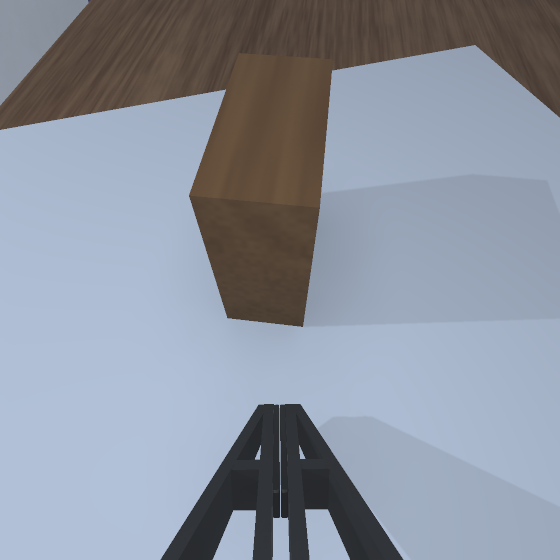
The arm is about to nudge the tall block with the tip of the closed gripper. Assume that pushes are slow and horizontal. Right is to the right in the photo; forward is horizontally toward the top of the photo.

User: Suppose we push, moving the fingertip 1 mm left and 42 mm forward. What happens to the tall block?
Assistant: It slides along with almost no turn.

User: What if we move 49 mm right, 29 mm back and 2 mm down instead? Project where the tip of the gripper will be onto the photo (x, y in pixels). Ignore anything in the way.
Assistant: [460, 529]
